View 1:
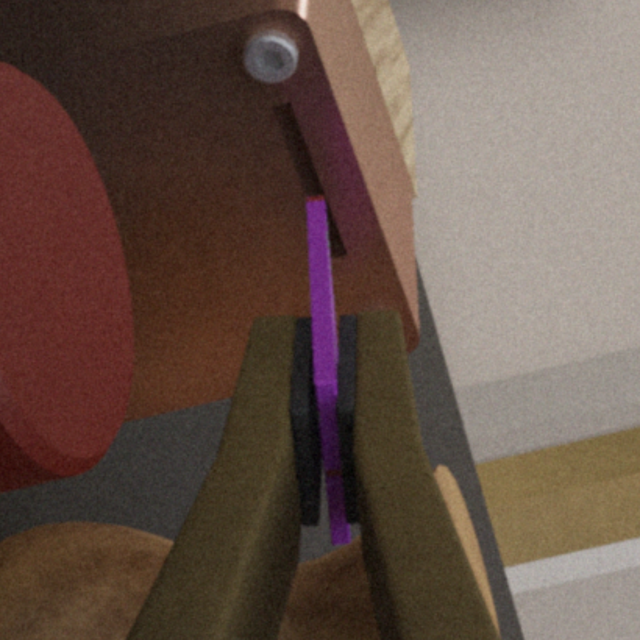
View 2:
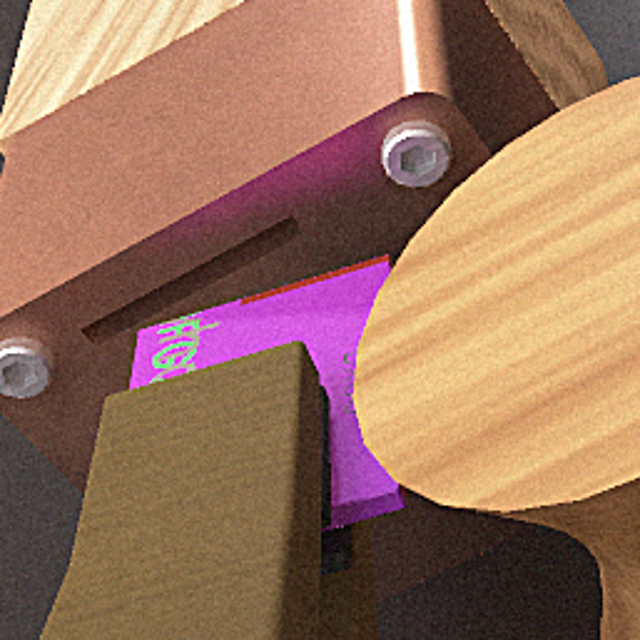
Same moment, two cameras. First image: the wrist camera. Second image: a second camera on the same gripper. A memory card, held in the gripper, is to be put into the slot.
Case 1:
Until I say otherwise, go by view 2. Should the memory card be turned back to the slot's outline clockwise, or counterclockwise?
counterclockwise

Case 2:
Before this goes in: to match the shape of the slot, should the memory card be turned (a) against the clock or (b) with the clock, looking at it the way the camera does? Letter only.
a

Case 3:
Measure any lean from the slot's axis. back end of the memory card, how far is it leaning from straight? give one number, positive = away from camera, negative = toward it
-3.3°

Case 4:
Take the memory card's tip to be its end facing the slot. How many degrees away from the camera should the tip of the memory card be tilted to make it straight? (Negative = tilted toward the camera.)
-3.3°

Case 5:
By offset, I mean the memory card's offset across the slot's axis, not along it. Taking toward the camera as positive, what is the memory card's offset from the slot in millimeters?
4.3 mm

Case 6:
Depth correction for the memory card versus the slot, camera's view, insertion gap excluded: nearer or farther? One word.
farther
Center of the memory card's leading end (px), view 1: (322, 274)
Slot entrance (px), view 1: (310, 183)
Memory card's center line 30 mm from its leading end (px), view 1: (332, 453)
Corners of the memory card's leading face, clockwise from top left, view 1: (306, 196), (324, 194), (337, 346), (321, 347)
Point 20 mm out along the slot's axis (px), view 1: (305, 285)
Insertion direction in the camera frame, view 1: [-0.07, -0.53, 0.85]
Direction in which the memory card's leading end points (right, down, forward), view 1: [-0.13, -0.53, 0.84]
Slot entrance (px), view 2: (191, 282)
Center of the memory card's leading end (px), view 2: (267, 300)
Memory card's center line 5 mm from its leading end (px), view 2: (265, 332)
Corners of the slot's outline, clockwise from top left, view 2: (79, 329), (291, 215), (306, 233), (95, 346)
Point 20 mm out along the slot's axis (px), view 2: (178, 424)
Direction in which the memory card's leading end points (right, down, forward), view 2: [-0.05, -0.46, 0.89]
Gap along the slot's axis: 7.8 mm
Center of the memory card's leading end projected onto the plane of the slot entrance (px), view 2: (268, 249)
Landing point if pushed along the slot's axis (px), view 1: (324, 235)
